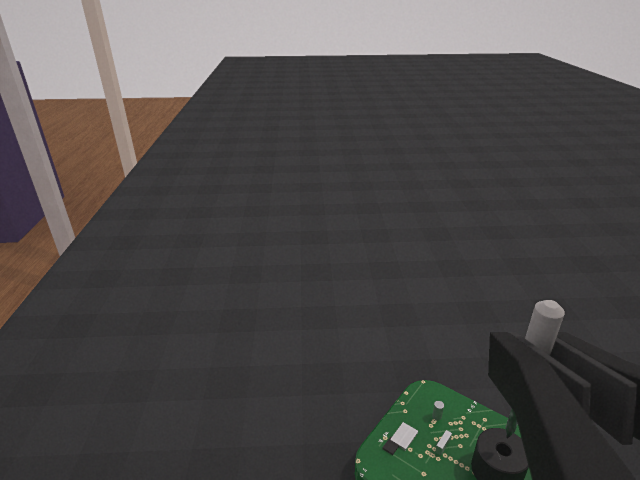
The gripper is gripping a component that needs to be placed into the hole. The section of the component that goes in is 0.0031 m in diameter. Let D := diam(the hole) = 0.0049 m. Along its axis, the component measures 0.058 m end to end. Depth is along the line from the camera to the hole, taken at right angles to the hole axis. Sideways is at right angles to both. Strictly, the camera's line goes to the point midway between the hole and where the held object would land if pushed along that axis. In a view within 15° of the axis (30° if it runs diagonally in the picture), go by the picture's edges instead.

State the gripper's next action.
It's lined up and straight, so push it straight in.
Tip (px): x=507, y=437
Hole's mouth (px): x=503, y=449
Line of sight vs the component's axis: 41°
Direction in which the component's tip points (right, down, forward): [0.00, 0.85, 0.53]
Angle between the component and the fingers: 64°
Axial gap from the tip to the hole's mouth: 6.7 mm
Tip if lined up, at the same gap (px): x=507, y=436
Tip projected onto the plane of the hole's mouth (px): x=503, y=450
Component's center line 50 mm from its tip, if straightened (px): x=544, y=325
